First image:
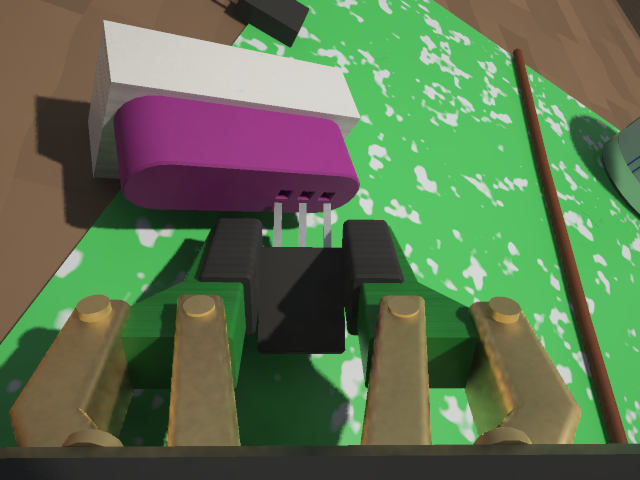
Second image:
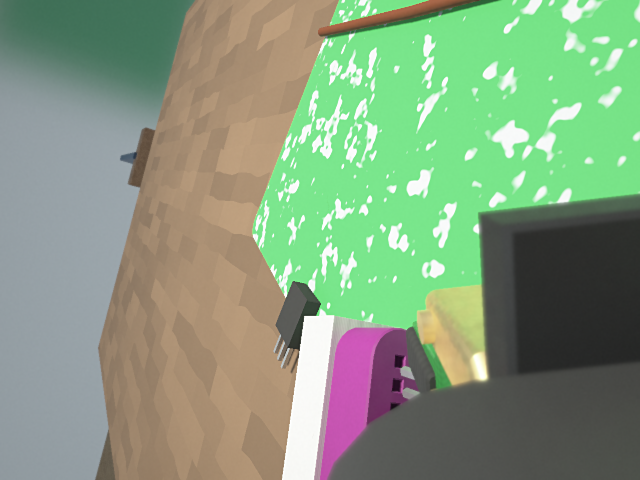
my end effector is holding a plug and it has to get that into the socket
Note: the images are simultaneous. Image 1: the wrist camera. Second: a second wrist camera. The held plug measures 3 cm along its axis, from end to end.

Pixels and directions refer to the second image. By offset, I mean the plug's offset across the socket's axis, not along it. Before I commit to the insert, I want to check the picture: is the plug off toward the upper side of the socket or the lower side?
It's off toward the lower side in the picture.
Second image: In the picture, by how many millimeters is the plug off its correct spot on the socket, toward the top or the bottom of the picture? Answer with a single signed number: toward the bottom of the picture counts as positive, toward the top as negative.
+1.0 mm
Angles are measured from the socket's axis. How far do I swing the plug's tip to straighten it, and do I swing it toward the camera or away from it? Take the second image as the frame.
16°, away from the camera
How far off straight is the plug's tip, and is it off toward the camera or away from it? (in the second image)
16°, toward the camera
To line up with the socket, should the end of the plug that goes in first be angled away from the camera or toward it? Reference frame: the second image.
away
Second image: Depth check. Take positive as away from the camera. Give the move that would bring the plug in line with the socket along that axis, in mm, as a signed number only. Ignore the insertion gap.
-0.7
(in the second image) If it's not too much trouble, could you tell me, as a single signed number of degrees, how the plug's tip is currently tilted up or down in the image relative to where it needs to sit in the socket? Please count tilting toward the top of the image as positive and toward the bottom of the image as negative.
+8°
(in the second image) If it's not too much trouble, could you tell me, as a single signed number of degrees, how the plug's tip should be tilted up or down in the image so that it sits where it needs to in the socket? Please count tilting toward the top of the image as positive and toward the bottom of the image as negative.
-8°
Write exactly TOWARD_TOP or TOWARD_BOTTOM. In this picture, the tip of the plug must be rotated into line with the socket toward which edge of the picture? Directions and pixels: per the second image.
TOWARD_BOTTOM
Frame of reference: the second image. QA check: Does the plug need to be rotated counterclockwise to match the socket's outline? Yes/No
No
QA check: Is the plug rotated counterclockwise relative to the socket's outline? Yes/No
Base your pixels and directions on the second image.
Yes
